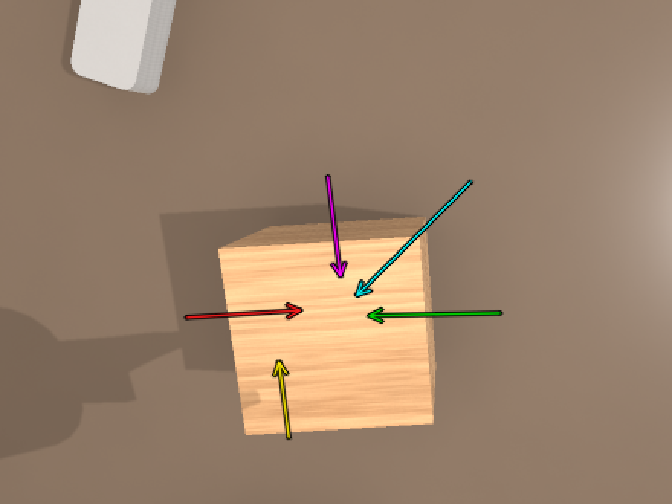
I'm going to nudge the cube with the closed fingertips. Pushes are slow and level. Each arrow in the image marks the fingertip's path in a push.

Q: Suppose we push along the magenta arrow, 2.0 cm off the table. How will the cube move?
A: It slides along with almost no turn.

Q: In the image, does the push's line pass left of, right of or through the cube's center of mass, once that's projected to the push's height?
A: Through it

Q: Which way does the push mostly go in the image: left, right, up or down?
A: down

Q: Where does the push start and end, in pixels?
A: From (327, 176) to (340, 275)
